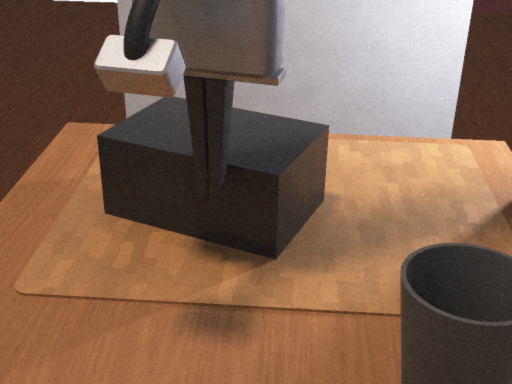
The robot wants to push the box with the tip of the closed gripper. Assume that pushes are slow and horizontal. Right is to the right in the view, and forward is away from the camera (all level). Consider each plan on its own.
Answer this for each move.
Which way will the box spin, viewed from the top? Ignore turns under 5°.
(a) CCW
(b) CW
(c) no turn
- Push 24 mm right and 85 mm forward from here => a
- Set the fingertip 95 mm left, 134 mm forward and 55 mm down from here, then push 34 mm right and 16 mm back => c
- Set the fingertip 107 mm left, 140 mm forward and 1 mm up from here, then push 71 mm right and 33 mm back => c
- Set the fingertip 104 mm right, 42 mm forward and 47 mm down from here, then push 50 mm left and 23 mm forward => c
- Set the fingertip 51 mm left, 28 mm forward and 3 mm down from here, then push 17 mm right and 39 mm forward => b
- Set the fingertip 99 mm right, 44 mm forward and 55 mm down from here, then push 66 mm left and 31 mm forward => c
